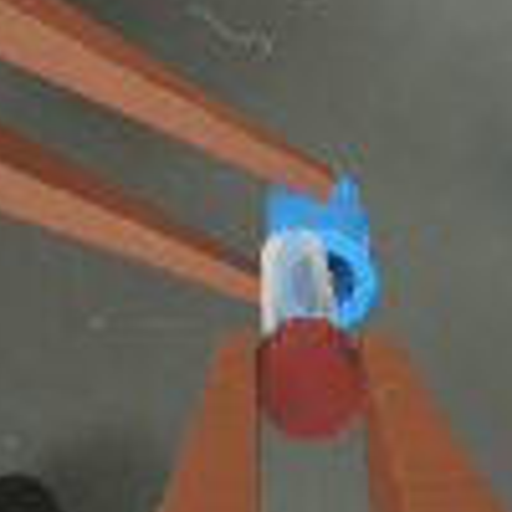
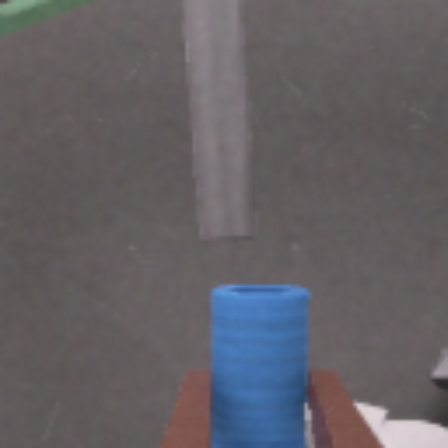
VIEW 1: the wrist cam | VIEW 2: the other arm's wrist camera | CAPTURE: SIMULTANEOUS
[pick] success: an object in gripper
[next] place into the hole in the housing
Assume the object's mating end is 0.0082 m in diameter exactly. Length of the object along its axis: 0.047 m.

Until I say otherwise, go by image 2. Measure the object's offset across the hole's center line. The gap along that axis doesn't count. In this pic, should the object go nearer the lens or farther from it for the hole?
Farther
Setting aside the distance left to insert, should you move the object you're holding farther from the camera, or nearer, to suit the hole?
Farther
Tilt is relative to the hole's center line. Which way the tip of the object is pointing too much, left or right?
It points too much to the right.
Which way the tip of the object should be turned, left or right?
It should be turned to the left.
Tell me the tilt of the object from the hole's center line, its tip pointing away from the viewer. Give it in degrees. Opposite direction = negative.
2
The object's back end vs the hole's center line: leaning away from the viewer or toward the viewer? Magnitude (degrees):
2° toward
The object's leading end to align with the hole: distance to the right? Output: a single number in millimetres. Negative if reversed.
4.6
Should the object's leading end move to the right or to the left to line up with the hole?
right
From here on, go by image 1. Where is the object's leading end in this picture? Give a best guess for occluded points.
(293, 256)
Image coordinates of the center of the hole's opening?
(323, 283)
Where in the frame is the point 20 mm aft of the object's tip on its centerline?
(299, 304)
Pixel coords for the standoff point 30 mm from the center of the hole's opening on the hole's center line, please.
(334, 378)
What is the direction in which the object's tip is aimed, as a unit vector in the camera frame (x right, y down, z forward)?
[-0.02, -0.31, 0.95]
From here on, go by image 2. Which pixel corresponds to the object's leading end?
(229, 238)
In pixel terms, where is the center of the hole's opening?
(260, 289)
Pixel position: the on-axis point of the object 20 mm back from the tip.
(218, 94)
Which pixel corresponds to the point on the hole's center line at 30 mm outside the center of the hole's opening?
(261, 85)
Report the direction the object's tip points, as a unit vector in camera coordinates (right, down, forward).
[0.07, 0.98, 0.21]
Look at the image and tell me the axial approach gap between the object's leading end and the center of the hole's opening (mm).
8.2
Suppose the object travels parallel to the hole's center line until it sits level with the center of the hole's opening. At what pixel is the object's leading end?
(228, 295)
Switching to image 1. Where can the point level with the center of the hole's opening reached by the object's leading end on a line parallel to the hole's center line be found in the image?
(292, 234)
